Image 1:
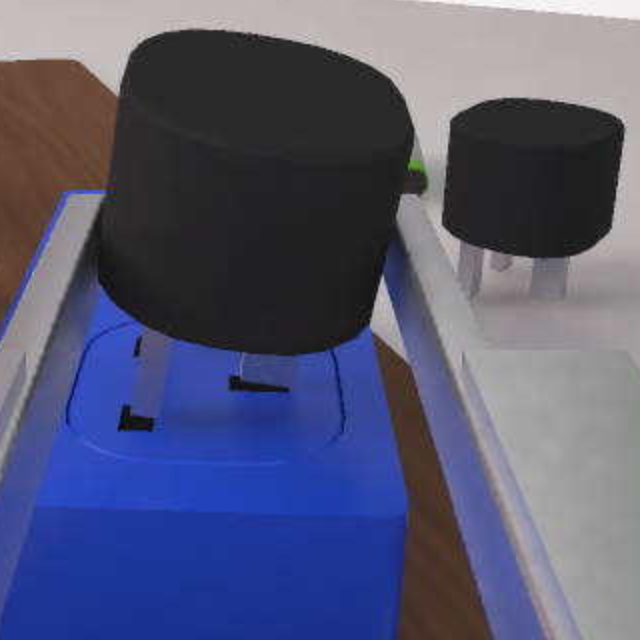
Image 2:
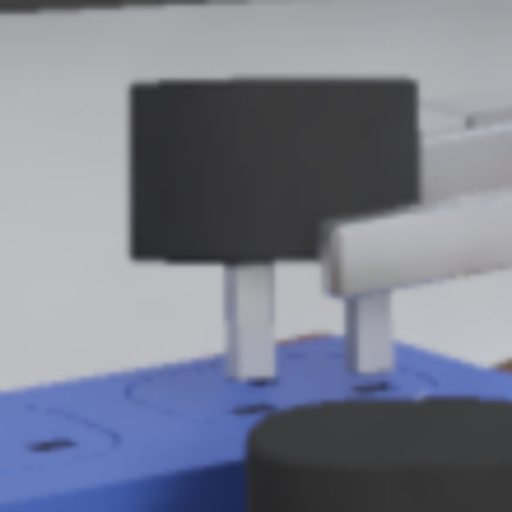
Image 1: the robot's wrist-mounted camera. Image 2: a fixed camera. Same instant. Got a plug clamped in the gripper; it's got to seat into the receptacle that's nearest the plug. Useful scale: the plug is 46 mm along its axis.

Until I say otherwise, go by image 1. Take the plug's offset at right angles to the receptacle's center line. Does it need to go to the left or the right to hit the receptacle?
left
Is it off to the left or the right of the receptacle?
right
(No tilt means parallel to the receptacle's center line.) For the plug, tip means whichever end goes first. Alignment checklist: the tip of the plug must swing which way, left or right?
right
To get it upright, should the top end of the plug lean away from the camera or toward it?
away
